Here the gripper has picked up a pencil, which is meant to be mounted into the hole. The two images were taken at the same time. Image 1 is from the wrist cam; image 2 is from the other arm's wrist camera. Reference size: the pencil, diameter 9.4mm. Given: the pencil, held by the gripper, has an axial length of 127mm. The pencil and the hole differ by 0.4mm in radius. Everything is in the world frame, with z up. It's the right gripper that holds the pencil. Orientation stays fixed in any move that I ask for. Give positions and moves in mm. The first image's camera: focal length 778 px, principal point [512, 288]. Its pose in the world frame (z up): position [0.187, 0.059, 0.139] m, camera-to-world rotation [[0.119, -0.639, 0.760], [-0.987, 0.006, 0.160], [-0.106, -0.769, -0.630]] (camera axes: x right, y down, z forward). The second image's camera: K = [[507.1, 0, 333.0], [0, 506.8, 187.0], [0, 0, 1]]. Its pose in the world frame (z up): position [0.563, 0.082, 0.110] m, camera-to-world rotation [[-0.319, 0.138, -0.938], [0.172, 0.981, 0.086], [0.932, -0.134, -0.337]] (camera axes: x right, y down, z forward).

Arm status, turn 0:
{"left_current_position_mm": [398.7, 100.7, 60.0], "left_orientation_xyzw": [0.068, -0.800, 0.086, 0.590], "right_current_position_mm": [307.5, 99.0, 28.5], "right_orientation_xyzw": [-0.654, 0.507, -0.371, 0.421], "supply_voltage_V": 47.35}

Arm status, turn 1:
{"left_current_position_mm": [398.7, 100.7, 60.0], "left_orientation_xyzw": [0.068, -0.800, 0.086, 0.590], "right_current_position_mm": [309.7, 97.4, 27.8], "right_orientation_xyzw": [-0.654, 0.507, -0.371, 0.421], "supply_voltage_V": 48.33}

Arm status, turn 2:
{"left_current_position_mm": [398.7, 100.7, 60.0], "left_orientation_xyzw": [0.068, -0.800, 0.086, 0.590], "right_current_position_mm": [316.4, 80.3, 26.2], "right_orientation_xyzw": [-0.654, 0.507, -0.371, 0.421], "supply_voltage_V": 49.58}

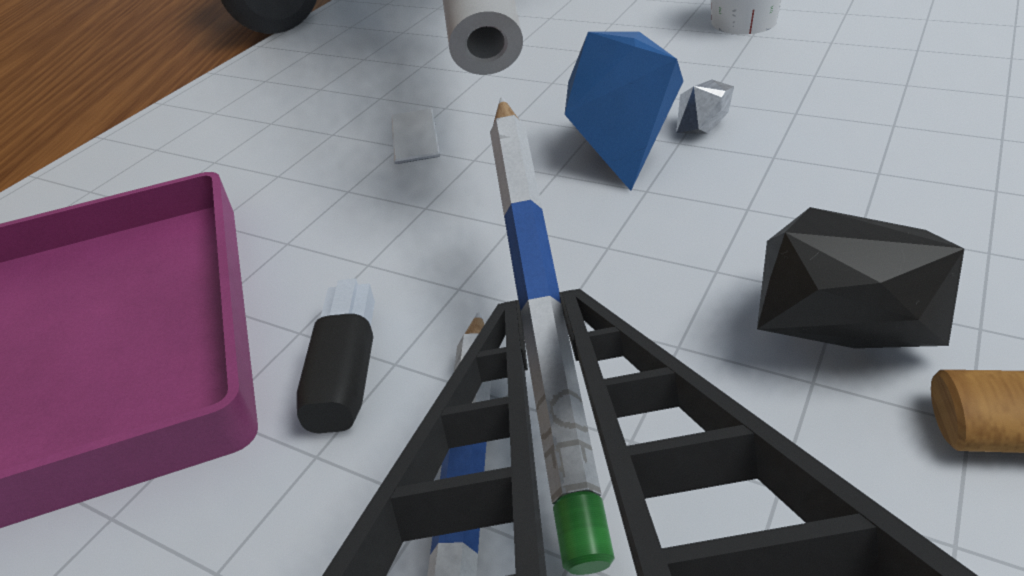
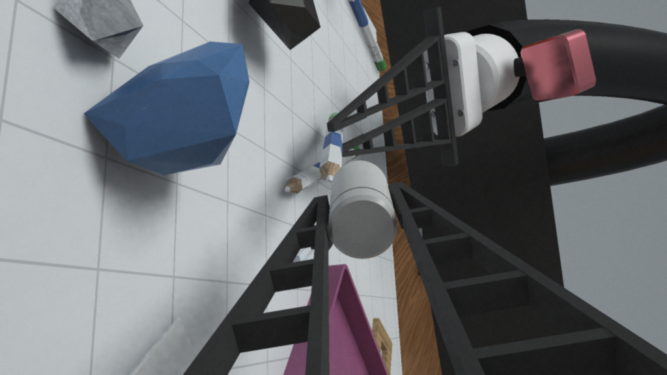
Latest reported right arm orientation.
[-0.654, 0.507, -0.371, 0.421]
